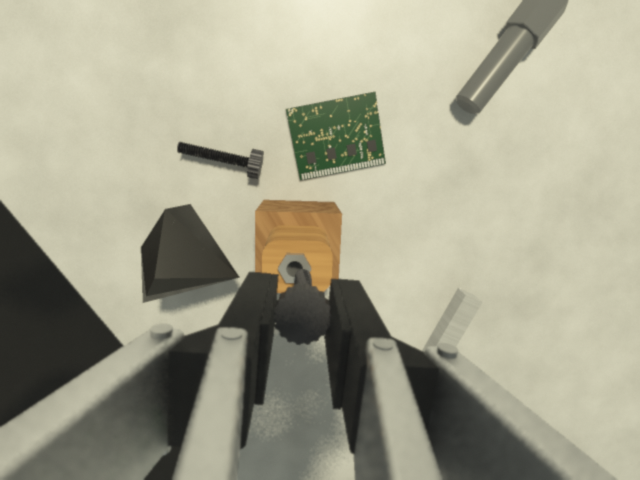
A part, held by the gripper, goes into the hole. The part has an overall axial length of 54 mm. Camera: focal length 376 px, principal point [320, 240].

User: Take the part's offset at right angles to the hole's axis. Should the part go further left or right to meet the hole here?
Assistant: left
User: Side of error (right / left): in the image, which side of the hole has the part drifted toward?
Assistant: Right
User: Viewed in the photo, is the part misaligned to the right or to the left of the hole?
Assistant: Right
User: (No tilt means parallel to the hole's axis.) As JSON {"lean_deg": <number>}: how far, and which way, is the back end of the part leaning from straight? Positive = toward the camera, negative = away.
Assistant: {"lean_deg": 5}
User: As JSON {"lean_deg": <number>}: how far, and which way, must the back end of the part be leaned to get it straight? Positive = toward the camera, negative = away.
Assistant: {"lean_deg": -5}
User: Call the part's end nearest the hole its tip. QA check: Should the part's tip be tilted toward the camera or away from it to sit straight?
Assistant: The tip should be tilted 5° toward the camera.
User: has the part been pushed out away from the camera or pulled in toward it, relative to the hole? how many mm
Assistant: pushed out away from the camera, 2 mm
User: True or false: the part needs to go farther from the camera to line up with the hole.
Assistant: False
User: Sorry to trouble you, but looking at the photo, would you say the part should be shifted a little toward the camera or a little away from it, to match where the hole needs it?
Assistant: toward
